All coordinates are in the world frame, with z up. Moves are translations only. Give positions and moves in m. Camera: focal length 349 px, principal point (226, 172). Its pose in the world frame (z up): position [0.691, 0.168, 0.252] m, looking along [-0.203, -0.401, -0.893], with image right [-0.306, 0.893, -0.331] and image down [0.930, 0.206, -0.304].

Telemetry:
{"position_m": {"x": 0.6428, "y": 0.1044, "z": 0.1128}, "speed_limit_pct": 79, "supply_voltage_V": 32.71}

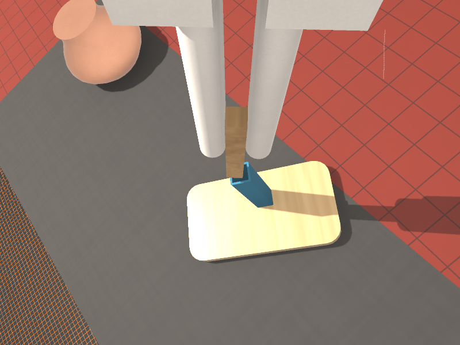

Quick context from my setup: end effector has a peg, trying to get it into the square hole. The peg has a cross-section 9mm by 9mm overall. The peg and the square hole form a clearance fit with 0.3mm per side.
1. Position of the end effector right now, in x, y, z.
{"x": 0.6428, "y": 0.1044, "z": 0.1128}
